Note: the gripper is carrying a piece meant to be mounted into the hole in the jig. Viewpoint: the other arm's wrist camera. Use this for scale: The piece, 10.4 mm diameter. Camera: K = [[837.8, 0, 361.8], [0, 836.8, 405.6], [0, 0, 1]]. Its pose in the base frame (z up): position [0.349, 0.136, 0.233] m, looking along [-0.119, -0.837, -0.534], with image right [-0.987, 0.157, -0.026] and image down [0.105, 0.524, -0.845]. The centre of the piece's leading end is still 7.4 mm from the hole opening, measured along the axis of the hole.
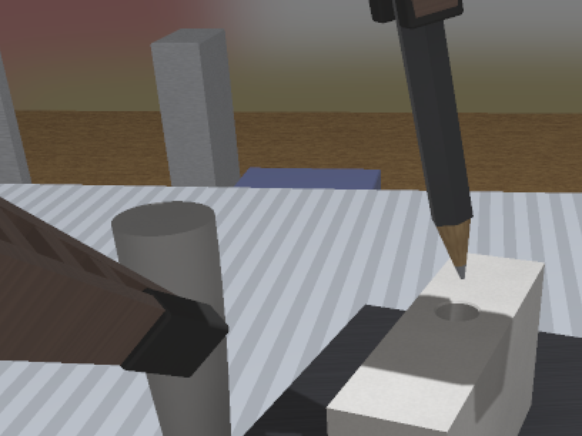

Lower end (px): [462, 278]
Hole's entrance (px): [457, 310]
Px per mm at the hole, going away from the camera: 1.8
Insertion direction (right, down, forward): [0.03, 0.84, 0.53]
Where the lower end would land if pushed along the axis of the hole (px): [461, 306]
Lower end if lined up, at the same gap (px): [458, 283]
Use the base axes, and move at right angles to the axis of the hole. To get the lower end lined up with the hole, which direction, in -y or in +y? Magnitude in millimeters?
+y, 2.4 mm
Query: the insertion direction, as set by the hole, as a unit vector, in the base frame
[0.00, 0.00, -1.00]
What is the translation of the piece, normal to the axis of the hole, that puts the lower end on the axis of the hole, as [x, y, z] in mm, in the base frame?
[1.7, 2.4, 0.0]
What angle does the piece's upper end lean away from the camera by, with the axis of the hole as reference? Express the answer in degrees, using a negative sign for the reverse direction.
-1.5
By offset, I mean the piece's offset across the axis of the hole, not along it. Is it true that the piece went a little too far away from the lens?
Yes
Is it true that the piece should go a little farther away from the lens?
No
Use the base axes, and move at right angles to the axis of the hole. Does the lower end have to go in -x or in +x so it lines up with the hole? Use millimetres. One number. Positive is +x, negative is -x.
+1.7
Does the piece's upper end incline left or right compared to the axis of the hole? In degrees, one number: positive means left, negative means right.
+10.8
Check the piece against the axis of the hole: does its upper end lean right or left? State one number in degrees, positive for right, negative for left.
-10.8
